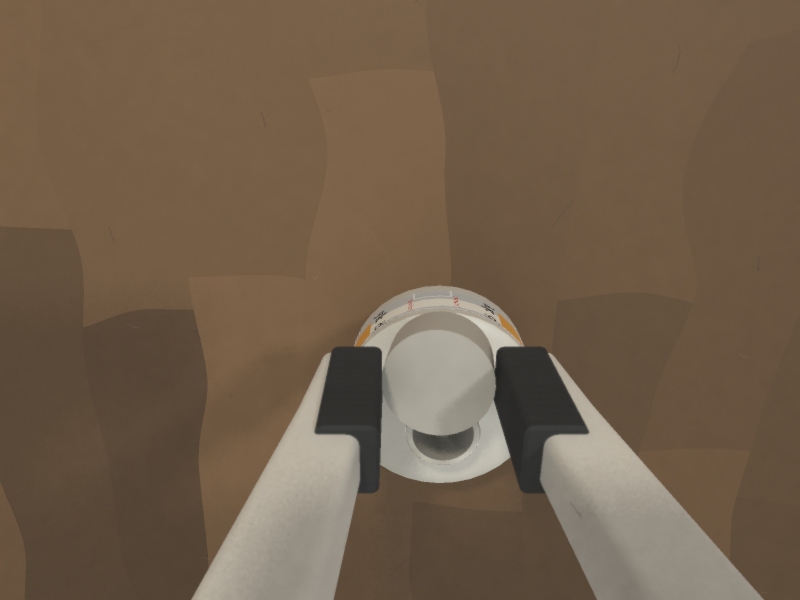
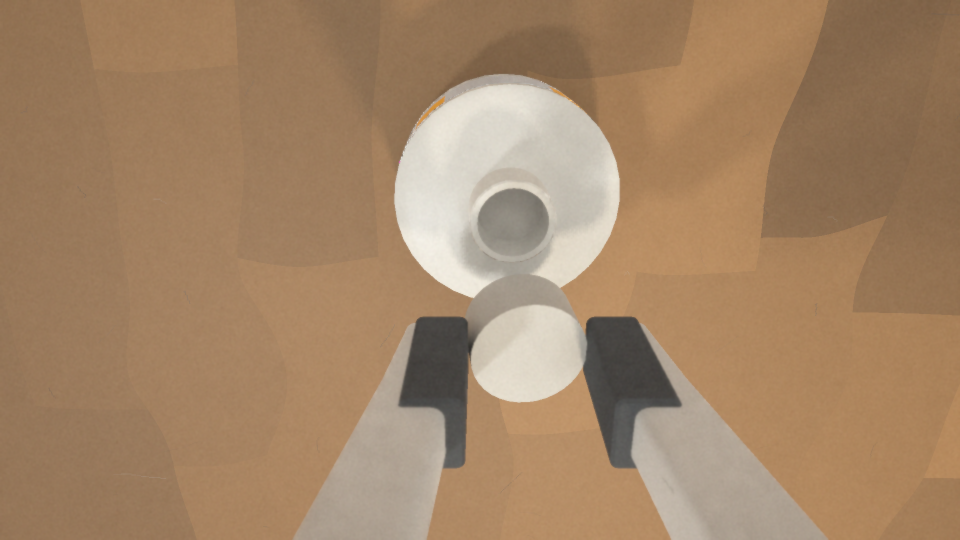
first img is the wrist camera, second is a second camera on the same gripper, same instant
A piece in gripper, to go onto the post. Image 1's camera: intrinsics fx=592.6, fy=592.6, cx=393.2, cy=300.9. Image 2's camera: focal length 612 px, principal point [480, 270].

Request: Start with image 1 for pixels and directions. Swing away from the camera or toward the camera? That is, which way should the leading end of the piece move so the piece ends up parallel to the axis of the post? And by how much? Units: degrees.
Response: toward, 5°
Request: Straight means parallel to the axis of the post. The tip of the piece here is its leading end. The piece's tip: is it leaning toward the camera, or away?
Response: away
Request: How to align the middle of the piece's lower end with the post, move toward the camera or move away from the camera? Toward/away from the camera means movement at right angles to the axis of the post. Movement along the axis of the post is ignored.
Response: away
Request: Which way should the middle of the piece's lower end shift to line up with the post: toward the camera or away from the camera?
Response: away
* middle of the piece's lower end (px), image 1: [440, 360]
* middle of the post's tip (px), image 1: [443, 434]
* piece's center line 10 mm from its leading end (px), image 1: [438, 379]
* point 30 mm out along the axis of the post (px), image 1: [450, 529]
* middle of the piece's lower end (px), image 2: [517, 320]
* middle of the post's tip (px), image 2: [513, 223]
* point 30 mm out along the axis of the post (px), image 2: [530, 290]
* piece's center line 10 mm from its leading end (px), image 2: [527, 349]
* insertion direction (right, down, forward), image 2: [-0.03, -0.40, 0.92]
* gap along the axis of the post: 2.7 mm
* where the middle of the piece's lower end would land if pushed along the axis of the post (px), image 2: [516, 314]
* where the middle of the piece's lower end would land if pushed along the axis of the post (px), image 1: [440, 354]
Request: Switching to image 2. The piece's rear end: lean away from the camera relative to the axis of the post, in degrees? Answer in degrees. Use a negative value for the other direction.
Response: 5
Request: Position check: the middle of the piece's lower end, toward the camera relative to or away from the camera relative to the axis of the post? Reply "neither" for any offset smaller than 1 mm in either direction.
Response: away
